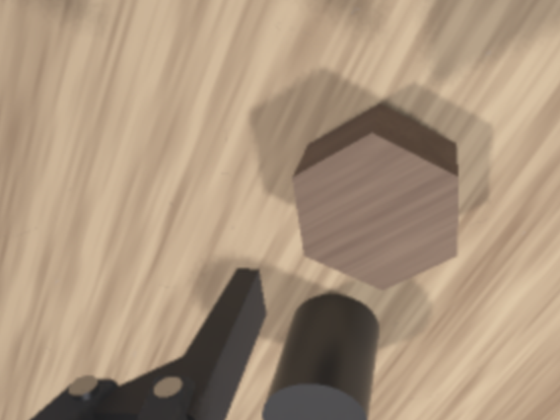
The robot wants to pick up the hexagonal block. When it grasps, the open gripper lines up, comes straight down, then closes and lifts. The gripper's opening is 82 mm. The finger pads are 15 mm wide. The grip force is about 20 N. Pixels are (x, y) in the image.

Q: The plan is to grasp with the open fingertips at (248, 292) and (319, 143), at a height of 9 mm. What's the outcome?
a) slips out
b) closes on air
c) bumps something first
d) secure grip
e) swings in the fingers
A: c
